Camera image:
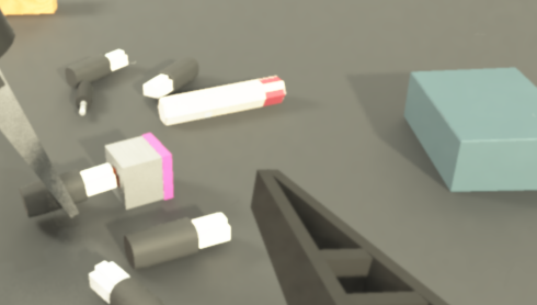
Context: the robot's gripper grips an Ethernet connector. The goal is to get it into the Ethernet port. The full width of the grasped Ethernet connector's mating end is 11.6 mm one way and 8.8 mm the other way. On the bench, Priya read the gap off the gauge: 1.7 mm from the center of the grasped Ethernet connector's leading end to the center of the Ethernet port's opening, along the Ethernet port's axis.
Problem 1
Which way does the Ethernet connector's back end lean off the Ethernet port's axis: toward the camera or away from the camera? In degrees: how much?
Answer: away, 3°

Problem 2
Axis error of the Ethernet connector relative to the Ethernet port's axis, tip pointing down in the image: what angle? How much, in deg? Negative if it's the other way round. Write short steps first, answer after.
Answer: Tip at [111, 175]
30 mm back along its center line: [53, 193]
If it were straight, that would be at [52, 191]
The difference has a component of 2.8 px down in the image
At about 2.1 px/mm, that's 2.8 / 2.1 = 1.3 mm
Its back end leans asin(1.3 / 30) = 2° that way, so its tip points up in the image
So: -2

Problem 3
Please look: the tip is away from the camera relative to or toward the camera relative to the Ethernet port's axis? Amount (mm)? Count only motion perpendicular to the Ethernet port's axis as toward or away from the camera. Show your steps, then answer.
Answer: Tip at [111, 175], Ethernet port at [115, 177]
Gap along the axis ≈ 1.7 mm
Pushed straight in, it lands at [115, 174]
Its miss has a component of 0.5 px toward the camera
Scale that way ≈ 0.54 px/mm
Offset = 0.5 / 0.54 = 0.9 mm
So: toward, 0.9 mm

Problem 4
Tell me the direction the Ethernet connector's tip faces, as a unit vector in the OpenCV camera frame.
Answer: [0.94, -0.29, 0.20]

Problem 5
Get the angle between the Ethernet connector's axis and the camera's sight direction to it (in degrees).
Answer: 78°

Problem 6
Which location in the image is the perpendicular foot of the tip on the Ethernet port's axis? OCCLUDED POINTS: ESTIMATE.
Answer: [112, 178]
